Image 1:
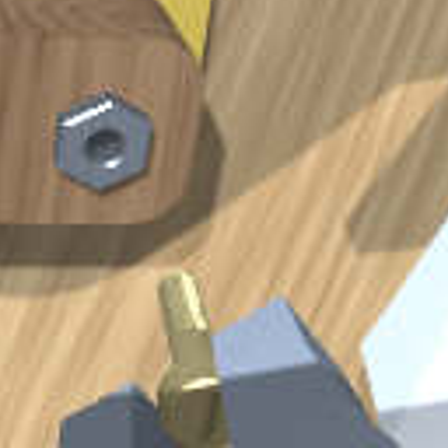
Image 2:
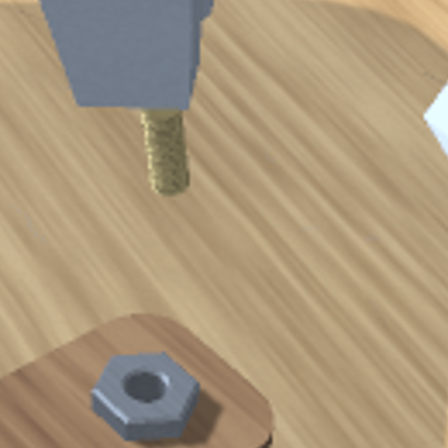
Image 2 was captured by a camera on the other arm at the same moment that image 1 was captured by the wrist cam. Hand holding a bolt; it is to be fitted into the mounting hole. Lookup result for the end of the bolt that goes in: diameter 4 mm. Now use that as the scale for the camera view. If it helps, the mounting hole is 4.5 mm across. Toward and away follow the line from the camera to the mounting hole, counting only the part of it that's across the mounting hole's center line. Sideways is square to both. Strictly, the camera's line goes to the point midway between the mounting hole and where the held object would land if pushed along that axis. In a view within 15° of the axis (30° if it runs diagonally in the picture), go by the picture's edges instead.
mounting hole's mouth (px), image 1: (105, 148)
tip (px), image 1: (177, 287)
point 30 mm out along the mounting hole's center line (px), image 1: (169, 298)
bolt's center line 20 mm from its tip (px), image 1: (207, 407)
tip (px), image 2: (170, 184)
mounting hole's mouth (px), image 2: (146, 385)
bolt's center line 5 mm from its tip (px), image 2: (166, 147)
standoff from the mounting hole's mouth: 28 mm
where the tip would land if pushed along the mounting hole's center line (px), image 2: (155, 380)
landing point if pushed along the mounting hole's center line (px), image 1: (116, 148)
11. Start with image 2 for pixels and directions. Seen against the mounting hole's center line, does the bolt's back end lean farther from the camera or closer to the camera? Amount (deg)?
closer, 3 deg
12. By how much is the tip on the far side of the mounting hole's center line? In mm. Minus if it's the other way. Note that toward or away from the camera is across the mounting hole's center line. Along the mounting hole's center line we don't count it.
1
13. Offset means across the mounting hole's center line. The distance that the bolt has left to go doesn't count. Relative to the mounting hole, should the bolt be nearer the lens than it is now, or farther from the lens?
Nearer
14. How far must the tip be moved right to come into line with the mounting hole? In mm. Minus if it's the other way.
-1
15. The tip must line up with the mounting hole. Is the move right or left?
left
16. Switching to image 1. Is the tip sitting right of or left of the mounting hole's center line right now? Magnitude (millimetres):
right, 1 mm
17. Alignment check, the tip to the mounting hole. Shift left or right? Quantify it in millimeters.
left, 1 mm
